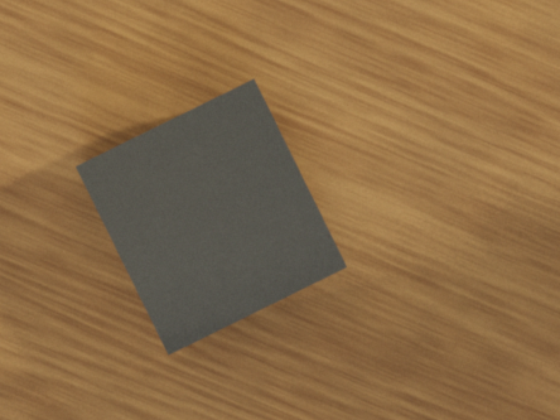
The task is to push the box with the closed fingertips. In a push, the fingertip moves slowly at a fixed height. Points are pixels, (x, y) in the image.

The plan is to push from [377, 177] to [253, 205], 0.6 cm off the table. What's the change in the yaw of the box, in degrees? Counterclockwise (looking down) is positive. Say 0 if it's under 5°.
0
